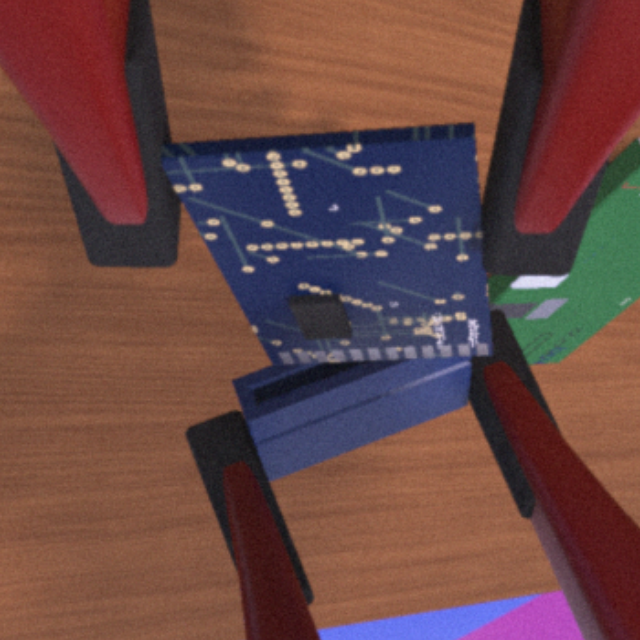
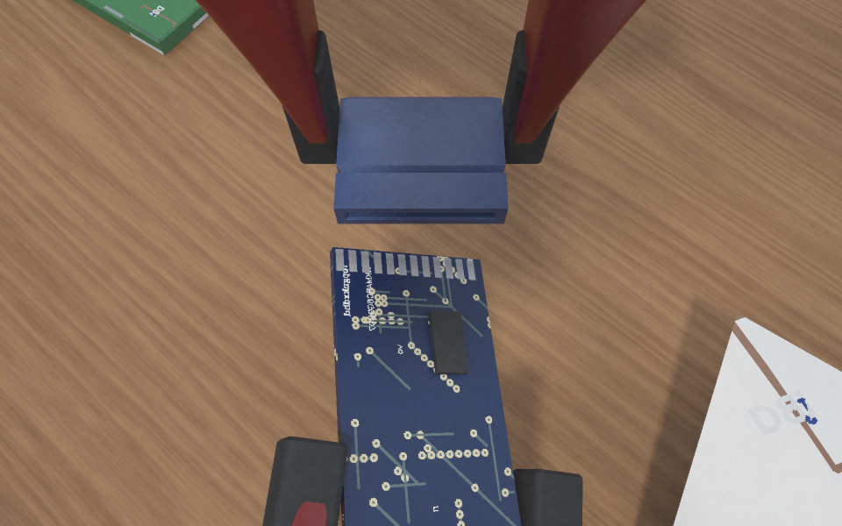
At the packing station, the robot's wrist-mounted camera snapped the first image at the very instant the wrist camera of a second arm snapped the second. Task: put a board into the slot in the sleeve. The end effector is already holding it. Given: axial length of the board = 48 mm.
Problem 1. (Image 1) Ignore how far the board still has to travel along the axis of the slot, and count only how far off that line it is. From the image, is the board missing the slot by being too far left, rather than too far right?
No
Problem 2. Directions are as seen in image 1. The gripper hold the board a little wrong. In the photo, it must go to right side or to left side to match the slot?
Left side
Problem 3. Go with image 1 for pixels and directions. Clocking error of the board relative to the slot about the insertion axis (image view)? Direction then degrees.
CW 22 deg
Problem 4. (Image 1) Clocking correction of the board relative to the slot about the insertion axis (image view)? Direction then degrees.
CCW 22 deg
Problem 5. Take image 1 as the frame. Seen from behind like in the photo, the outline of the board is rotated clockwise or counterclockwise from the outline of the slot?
clockwise
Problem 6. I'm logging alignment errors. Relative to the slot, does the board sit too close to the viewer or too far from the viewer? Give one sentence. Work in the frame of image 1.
It sits too close to the viewer.
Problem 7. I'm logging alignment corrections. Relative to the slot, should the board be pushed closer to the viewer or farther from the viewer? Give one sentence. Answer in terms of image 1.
It should be pushed farther from the viewer.
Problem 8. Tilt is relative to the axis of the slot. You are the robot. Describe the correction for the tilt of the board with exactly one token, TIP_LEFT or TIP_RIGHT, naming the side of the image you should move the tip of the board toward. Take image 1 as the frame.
TIP_LEFT
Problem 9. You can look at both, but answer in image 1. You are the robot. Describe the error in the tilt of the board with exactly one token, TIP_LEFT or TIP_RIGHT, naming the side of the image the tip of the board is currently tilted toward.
TIP_RIGHT
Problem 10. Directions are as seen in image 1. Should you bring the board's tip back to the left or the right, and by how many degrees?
The left, 5°
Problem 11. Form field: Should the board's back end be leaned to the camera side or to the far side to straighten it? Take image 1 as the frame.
The back end should be leaned 4° to the far side.
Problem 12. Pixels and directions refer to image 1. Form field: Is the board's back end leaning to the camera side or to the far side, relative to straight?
The back end leans 4° to the camera side.
